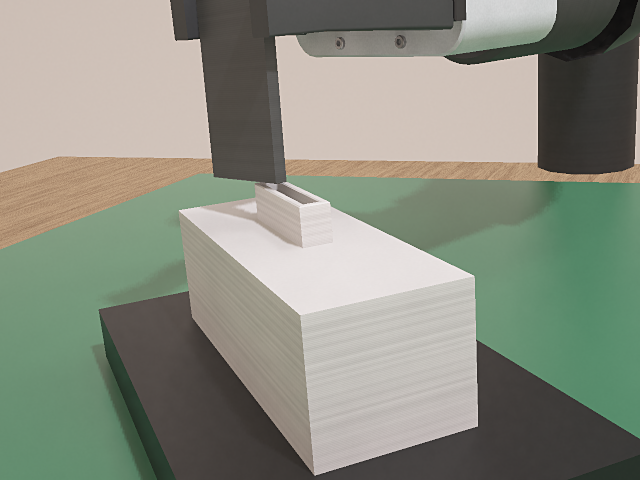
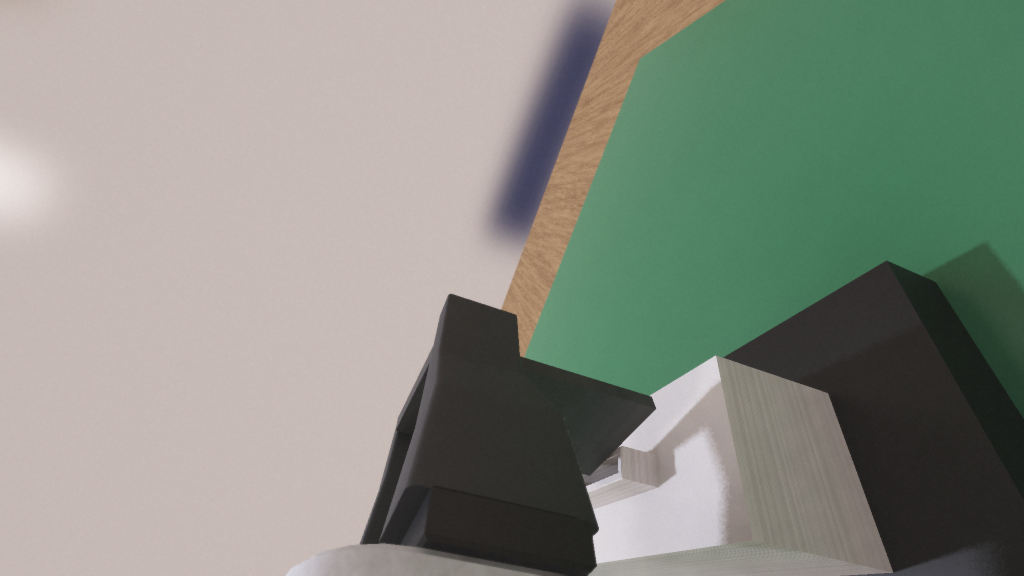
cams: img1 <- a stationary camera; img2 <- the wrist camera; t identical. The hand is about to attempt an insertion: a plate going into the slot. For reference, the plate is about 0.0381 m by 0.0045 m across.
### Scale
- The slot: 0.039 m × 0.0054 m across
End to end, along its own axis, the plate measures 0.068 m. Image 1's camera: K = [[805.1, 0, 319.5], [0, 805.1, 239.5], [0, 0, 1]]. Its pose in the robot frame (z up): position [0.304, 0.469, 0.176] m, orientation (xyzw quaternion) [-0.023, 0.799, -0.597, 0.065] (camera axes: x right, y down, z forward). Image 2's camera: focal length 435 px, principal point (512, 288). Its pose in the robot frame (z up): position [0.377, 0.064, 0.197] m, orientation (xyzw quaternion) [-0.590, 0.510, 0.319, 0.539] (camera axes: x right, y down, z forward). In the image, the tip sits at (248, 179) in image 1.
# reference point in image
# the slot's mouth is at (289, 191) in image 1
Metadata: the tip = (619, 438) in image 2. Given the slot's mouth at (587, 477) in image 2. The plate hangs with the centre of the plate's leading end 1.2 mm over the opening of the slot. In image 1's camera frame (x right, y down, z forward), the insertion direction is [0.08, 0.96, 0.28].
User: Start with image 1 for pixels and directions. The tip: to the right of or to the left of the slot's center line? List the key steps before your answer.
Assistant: Tip at (248, 179), slot at (289, 191)
Gap along the axis ≈ 1.2 mm
Pushed straight in, it lands at (248, 182)
Its miss has a component of 39.7 px to the left
Scale that way ≈ 2.93 px/mm
Offset = 39.7 / 2.93 = 13.5 mm
So: Left
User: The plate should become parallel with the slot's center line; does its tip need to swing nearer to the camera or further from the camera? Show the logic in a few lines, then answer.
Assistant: If it were straight, the plate would be seen about 79° from end-on
It's seen about 82° from end-on
Its rear end leans 82 - 79 = 3° further from the camera, so its tip points nearer to the camera
So: Further
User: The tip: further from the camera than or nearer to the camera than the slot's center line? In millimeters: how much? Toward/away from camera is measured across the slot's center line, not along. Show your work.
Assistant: Image 1: tip at (248, 179), slot at (289, 191)
Image 2: tip at (619, 438), slot at (587, 477)
Let g be the gap along the axis, d the offset away from image 1's camera, and s the offset to the right in image 1
s ≈ -13.5 mm
In image 1 it looks 5.4 mm out along the axis: 0.98 g + 0.22 d + 0.01 s = 5.4
In image 2 it looks -8.2 mm out along the axis: 0.89 g - 0.46 d = -8.2
Solving: g = 1.1 mm, d = 20.0 mm
So: Further, 20.0 mm
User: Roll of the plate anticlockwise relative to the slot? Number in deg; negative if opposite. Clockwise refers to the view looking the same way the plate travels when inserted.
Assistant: +18
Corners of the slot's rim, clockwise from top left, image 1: (262, 182), (277, 180), (319, 201), (303, 204)
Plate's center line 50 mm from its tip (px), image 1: (235, 33)
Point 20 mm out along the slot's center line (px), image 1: (284, 131)
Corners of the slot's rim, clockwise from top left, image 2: (563, 480), (617, 454), (617, 472), (562, 495)
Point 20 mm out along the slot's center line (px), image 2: (536, 464)
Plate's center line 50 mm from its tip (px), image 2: (476, 400)
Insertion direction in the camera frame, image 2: [0.93, 0.31, 0.22]
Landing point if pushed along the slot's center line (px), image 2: (622, 439)
